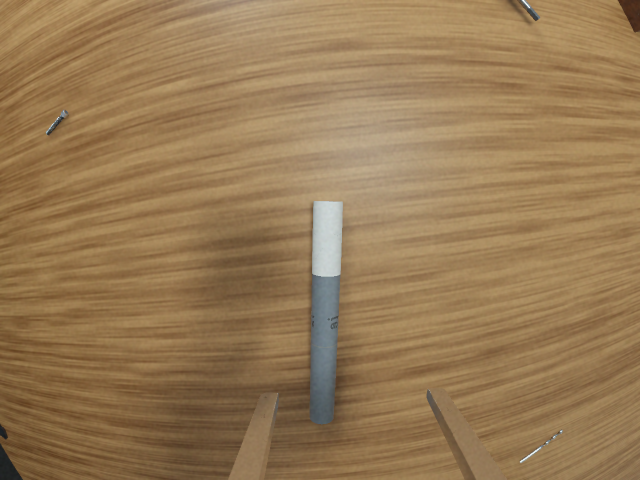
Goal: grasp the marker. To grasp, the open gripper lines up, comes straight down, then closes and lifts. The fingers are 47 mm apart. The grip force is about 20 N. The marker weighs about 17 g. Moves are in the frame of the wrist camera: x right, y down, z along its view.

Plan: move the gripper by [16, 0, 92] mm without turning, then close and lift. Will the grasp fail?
Yes

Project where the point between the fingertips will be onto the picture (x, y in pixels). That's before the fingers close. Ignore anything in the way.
[366, 323]
